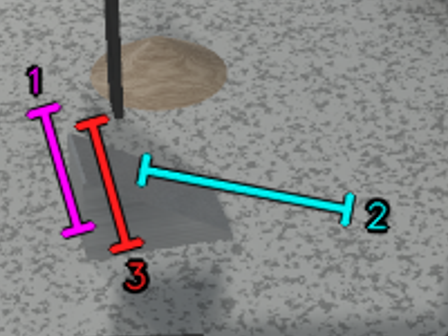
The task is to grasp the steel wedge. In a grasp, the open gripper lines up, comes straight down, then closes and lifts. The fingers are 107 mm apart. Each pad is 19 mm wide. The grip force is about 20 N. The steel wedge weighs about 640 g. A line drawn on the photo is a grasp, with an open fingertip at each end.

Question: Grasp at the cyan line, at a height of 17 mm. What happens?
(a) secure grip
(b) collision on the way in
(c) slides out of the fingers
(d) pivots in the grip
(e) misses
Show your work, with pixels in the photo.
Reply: Open fingertips: [144, 170] and [347, 209]
Way in: a finger hits the steel wedge at [129, 158].
Answer: b
